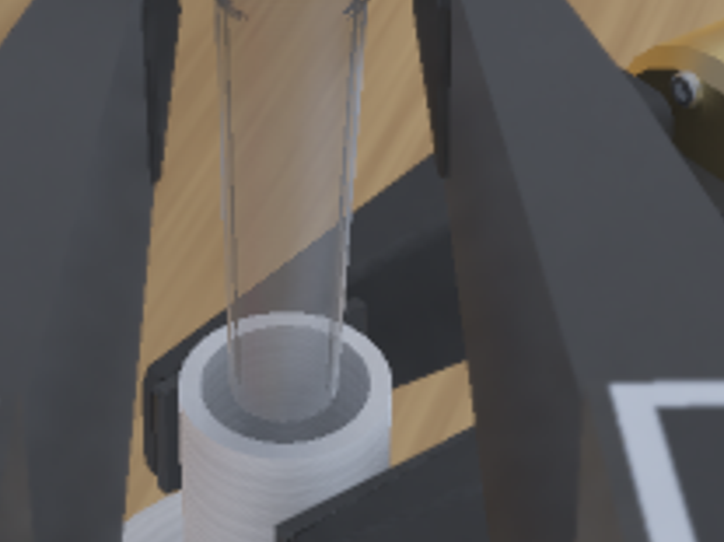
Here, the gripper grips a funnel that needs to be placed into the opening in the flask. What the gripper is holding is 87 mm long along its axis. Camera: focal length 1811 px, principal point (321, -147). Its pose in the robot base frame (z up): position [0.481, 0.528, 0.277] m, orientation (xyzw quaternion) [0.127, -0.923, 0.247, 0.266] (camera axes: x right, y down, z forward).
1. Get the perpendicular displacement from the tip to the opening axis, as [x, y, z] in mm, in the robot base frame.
[-0.8, -2.5, -1.4]
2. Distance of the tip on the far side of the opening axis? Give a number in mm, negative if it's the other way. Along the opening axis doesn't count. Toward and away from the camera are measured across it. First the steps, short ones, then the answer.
Tip at (283, 381), opening at (285, 382)
Gap along the axis ≈ 2.8 mm
Pushed straight in, it lands at (283, 401)
Its miss has a component of 19.1 px towards the camera
Scale that way ≈ 6.44 px/mm
Offset = 19.1 / 6.44 = 3.0 mm
Answer: -3.0
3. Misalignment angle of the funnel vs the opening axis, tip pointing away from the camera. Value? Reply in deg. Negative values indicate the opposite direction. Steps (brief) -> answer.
If it were straight, the funnel would be seen about 49° from end-on
It's seen about 44° from end-on
Its back end leans 49 - 44 = 5° towards the camera, so its tip points away from the camera
Answer: 5
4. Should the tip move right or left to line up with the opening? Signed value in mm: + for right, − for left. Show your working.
Tip at (283, 381), opening at (285, 382)
Gap along the axis ≈ 2.8 mm
Pushed straight in, it lands at (283, 401)
Its miss has a component of 1.8 px left
Scale that way ≈ 9.31 px/mm
Offset = 1.8 / 9.31 = 0.2 mm
Answer: 0.2
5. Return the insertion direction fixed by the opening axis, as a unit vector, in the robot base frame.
[-0.51, 0.55, -0.67]
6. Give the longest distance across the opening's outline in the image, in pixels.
170
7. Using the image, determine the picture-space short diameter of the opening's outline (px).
117
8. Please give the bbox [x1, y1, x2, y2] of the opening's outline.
[200, 325, 370, 443]
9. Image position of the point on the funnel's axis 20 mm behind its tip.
(286, 236)
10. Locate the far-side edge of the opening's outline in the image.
(285, 325)
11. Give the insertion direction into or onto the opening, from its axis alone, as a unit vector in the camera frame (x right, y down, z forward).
[-0.01, 0.91, 0.42]
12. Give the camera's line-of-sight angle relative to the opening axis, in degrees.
49
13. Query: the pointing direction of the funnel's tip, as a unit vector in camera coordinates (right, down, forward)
[-0.03, 0.87, 0.49]
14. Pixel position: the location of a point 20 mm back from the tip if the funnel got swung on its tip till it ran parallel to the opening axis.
(283, 226)
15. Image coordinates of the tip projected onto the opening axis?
(285, 362)
